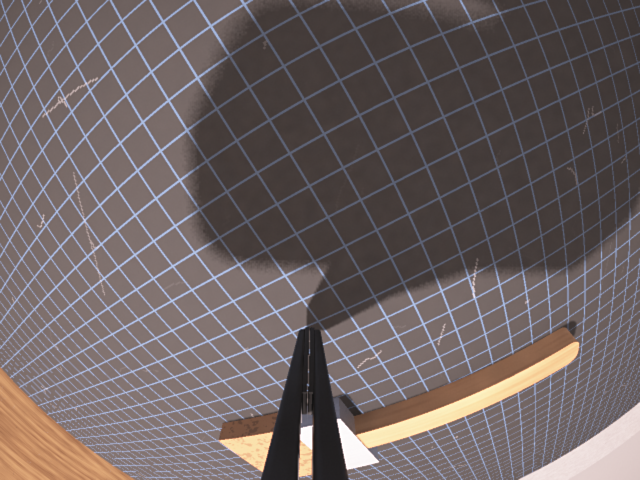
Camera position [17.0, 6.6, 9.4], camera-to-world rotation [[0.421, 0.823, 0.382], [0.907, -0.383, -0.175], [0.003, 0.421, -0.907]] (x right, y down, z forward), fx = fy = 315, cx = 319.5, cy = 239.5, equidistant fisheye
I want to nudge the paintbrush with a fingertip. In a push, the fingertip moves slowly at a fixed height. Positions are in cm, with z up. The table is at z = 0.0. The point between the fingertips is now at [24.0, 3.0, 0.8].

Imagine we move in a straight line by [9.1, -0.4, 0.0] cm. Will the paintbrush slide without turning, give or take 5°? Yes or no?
No
